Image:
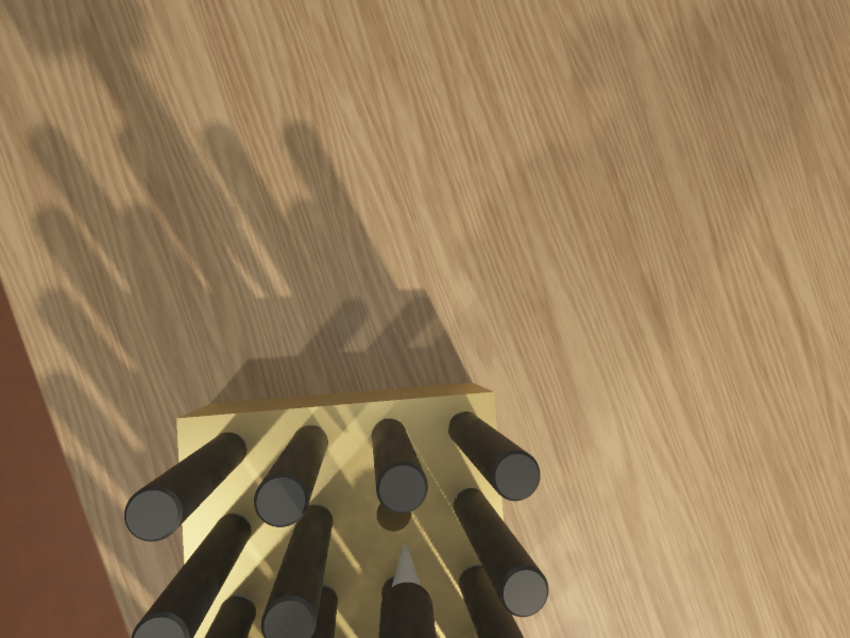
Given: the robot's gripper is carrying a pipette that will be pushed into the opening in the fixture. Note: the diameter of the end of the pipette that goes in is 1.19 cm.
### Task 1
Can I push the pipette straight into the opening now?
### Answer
Not yet. Swing the pipette's tail end 4.0 degrees right, pivoting on its tip. Move the pipette 1.9 mm left. Then guide it straight in.
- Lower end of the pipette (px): (405, 548)
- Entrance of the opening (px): (394, 513)
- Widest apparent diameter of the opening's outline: 36 px
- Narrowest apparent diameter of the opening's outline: 34 px
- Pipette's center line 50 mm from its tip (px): (407, 624)
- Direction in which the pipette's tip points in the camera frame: [-0.05, 0.02, 1.00]
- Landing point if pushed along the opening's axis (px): (398, 514)
